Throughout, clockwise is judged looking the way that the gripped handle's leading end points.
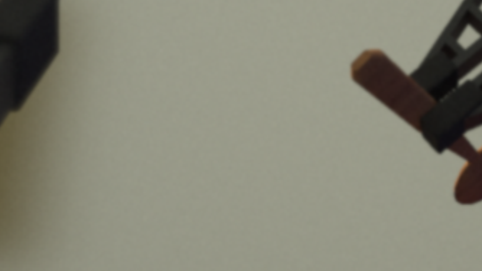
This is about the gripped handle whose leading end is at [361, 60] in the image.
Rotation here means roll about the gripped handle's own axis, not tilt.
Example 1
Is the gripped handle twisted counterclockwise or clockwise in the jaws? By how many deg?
0°
